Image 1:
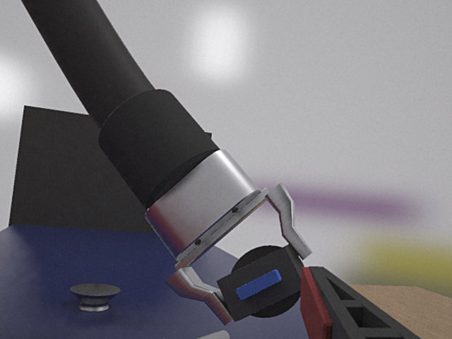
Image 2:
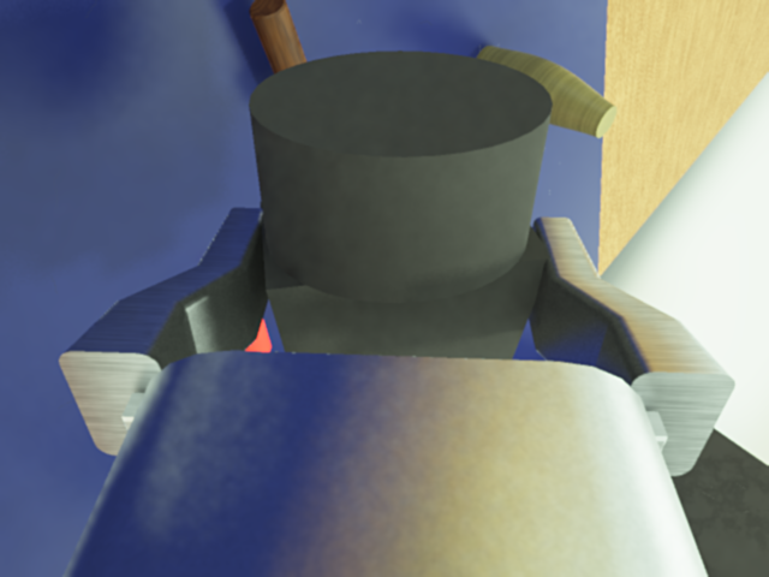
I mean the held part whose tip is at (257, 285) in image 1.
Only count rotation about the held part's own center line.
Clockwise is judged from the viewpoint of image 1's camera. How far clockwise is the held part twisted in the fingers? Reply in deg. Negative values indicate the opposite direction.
13.2
